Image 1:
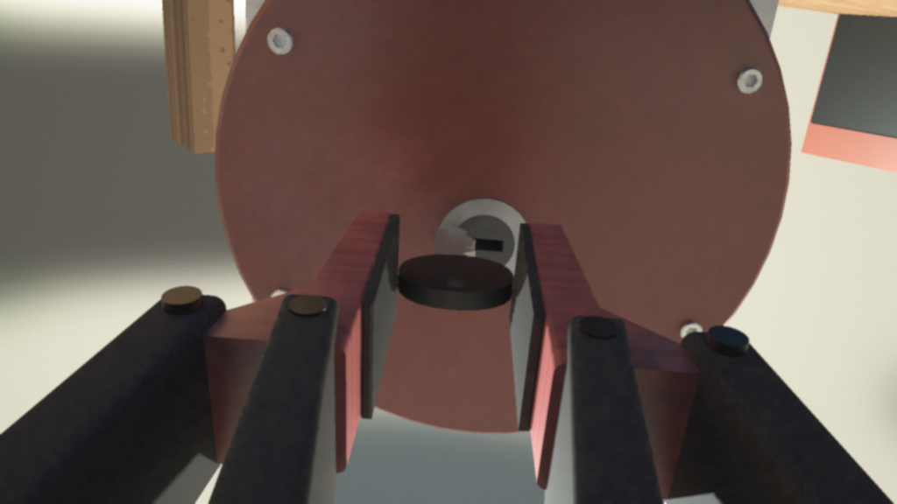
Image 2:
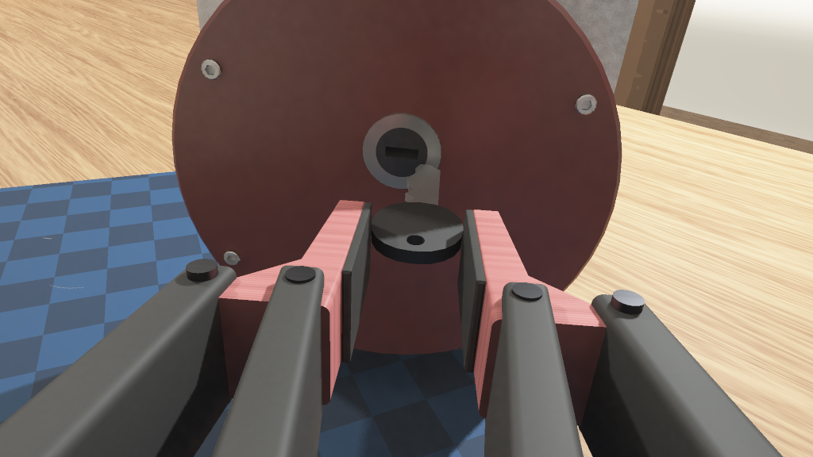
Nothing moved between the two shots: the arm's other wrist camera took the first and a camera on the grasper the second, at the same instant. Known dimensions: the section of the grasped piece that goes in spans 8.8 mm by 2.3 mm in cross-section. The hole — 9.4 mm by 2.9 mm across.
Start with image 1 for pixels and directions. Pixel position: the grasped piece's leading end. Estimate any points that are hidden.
[455, 232]
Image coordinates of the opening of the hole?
[483, 244]
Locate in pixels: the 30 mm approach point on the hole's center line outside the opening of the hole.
[489, 297]
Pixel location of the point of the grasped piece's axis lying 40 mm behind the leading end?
[455, 293]
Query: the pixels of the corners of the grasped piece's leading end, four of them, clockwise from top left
[449, 227], [461, 228], [460, 237], [448, 237]
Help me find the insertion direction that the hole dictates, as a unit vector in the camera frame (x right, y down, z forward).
[0.01, -0.34, 0.94]
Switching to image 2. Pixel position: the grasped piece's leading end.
[424, 168]
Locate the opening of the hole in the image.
[401, 152]
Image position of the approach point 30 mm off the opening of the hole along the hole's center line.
[389, 198]
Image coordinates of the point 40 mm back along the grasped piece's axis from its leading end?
[414, 248]
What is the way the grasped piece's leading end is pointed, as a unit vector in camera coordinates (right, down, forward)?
[0.08, -0.53, 0.84]
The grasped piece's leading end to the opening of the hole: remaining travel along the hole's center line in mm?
2.1 mm
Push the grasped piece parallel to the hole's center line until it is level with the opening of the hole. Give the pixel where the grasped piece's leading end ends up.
[425, 165]
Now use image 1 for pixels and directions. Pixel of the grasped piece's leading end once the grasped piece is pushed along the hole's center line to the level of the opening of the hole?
[455, 229]
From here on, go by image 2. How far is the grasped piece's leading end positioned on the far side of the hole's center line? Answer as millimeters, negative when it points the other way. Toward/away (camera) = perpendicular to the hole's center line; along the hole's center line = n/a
2.4
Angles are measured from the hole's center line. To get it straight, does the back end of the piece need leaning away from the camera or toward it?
Toward the camera
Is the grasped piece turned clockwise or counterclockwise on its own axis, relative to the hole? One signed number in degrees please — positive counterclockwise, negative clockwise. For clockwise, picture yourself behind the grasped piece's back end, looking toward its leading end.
1
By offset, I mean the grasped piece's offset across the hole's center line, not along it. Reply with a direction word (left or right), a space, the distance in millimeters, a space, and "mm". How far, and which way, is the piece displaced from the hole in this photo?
right 7.3 mm
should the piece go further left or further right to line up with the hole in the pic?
further left
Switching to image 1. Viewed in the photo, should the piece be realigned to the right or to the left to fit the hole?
Right
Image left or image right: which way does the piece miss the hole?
Image left
